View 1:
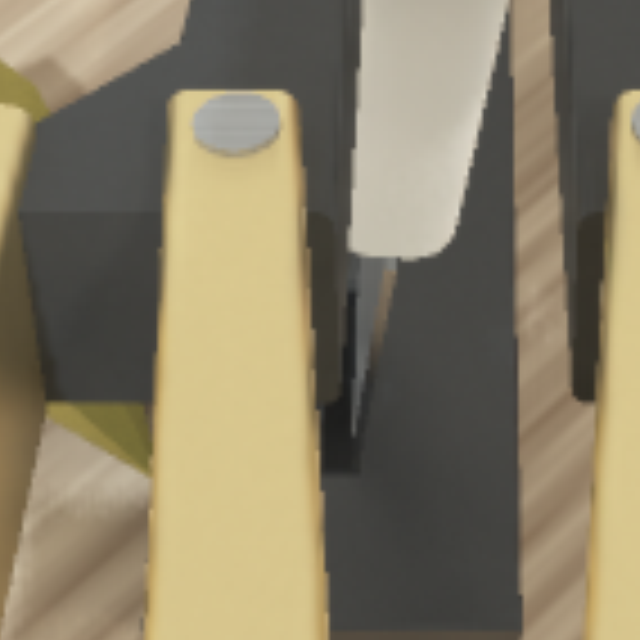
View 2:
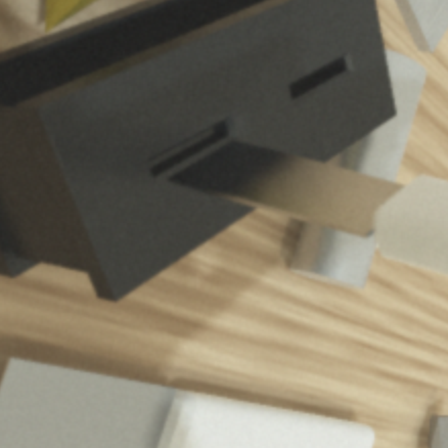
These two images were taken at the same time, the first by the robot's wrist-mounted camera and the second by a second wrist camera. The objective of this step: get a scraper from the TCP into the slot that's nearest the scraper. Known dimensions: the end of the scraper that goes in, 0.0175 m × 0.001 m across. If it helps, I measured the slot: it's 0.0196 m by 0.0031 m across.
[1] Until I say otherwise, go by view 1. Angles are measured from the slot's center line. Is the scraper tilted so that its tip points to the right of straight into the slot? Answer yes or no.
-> no
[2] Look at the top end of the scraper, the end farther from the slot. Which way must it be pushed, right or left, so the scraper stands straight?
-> Left
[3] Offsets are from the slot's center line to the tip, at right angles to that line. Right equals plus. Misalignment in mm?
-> 1.8 mm
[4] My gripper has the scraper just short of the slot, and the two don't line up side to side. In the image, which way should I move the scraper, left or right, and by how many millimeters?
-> Left, 1.8 mm
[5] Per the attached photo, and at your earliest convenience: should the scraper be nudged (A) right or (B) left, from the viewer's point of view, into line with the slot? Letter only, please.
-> B
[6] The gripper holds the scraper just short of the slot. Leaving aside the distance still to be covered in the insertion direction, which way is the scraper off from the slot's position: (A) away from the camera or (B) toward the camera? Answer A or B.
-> B
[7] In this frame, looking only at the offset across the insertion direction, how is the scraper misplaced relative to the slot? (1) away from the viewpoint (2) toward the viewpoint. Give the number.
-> 2
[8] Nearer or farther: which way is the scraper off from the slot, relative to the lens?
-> Nearer
